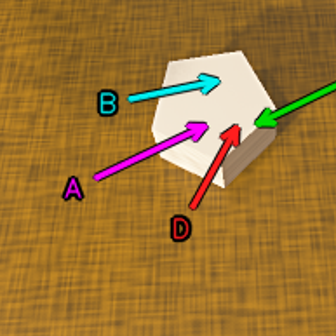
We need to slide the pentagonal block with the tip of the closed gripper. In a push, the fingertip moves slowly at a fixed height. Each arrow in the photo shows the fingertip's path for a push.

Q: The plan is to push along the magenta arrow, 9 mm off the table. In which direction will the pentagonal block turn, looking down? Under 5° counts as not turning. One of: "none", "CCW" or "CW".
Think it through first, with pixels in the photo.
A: The push goes from (96, 177) to (204, 126).
In the photo, it goes mostly right.
The center of mass is at (213, 116). Projected to the push's height, it's at (214, 121).
The push's line passes through the center of mass.
Pushing right, through the center of mass, slides it with almost no turn.
Answer: none
